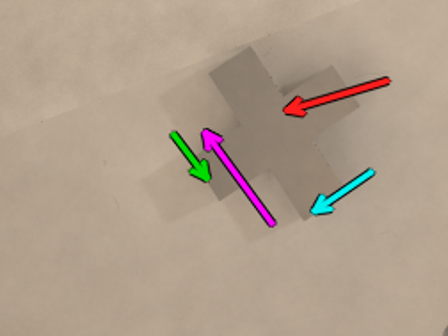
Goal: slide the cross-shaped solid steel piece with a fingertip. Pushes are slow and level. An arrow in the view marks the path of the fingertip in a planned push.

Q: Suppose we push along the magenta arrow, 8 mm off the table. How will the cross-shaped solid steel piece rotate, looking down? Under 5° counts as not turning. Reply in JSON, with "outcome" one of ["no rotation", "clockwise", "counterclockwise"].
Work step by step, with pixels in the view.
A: The push goes from [272, 223] to [205, 132].
In the view, it goes mostly up.
The center of mass is at [277, 131].
The push's line passes left of the center of mass.
Pushing up, left of the center of mass, turns it clockwise.
Answer: {"outcome": "clockwise"}
